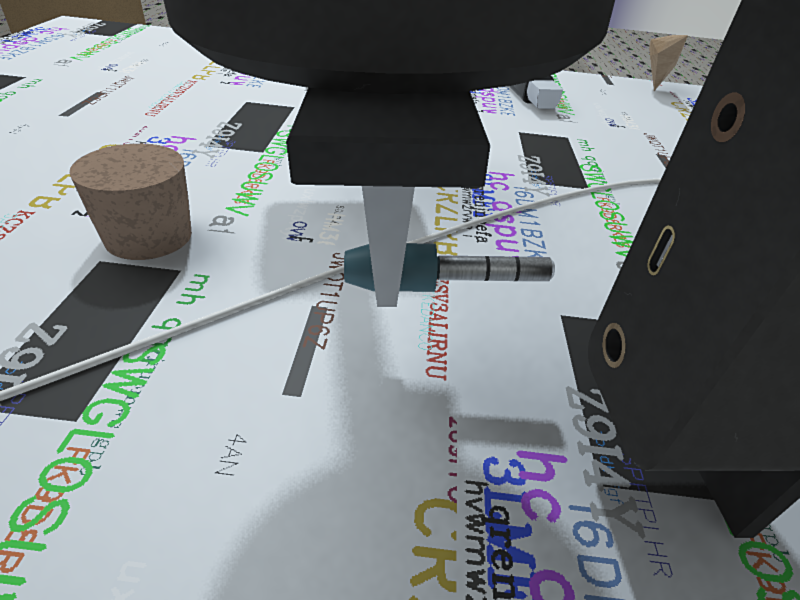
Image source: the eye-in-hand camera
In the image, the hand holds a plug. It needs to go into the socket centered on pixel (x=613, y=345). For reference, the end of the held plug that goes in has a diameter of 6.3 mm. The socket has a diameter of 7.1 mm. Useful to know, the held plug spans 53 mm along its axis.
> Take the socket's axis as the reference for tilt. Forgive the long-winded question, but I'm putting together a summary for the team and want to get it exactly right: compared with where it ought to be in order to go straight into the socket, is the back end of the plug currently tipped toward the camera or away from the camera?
Away
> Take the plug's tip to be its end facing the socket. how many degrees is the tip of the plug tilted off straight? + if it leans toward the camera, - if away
+3°
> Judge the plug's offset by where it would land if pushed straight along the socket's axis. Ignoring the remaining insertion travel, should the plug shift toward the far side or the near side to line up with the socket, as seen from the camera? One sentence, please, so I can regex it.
It should shift toward the near side.
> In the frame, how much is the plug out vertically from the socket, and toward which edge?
17.1 mm, toward the top edge
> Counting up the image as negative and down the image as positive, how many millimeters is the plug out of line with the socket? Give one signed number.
-17.1 mm
